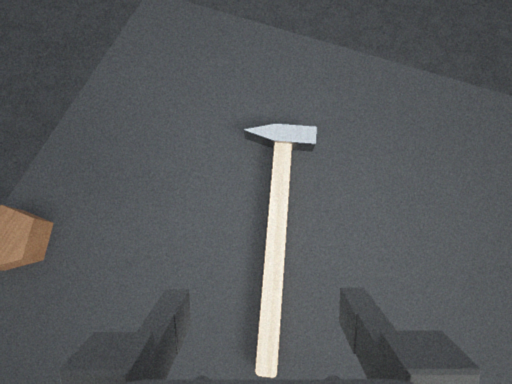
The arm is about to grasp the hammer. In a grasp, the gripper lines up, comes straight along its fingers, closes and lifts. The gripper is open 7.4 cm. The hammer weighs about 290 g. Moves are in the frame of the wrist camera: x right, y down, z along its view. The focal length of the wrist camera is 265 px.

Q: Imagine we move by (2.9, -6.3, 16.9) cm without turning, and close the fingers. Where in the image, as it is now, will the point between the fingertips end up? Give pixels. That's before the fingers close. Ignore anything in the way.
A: (285, 186)

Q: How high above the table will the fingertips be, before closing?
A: 1.2 cm

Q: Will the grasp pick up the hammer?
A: Yes.
